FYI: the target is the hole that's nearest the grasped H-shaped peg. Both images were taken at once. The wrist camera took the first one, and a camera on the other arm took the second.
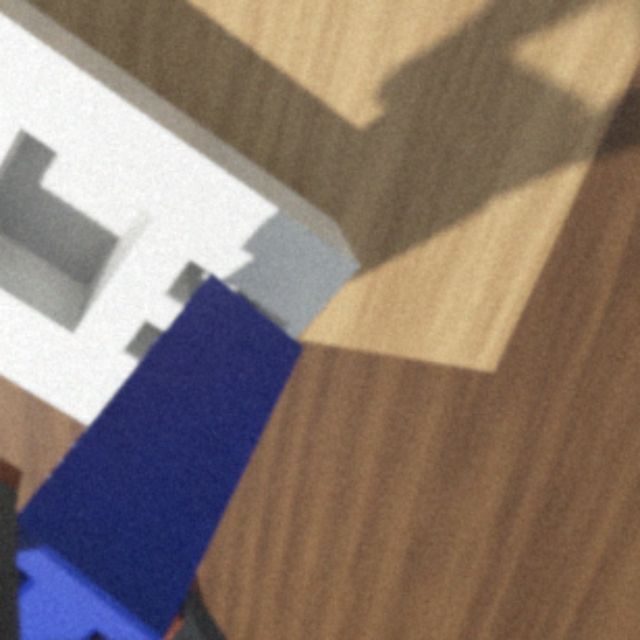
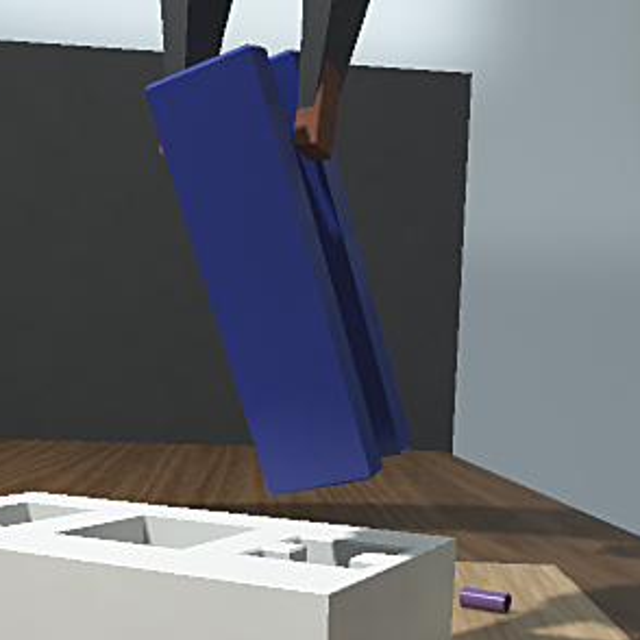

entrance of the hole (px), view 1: [203, 337]
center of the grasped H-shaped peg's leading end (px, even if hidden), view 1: [223, 346]
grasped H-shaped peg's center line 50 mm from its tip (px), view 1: [170, 428]
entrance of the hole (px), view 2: [327, 550]
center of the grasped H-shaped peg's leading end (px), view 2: [343, 471]
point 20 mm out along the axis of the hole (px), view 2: [329, 488]
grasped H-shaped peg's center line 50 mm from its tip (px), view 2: [299, 319]
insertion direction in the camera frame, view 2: [-0.04, 0.99, 0.16]
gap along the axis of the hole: 24.6 mm
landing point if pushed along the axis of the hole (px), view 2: [340, 546]
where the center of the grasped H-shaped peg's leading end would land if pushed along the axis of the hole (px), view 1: [220, 316]
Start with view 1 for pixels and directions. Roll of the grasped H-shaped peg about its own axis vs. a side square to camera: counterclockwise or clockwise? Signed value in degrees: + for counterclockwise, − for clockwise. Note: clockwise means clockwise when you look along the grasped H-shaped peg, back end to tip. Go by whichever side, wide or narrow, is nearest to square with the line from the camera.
-8.2
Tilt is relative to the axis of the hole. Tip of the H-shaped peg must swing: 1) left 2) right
1
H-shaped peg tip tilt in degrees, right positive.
18.8
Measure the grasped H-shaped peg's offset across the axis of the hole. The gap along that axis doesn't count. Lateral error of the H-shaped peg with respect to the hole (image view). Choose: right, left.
Right
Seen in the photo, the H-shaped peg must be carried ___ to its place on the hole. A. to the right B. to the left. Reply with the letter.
B
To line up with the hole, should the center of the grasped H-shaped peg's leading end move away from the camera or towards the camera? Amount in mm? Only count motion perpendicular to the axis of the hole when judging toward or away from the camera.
away, 7.6 mm
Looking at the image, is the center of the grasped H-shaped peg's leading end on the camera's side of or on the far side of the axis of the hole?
camera's side
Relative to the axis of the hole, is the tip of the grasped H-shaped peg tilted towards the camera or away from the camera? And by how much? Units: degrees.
towards, 1.1°
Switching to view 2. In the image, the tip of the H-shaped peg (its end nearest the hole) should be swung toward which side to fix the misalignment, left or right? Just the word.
left
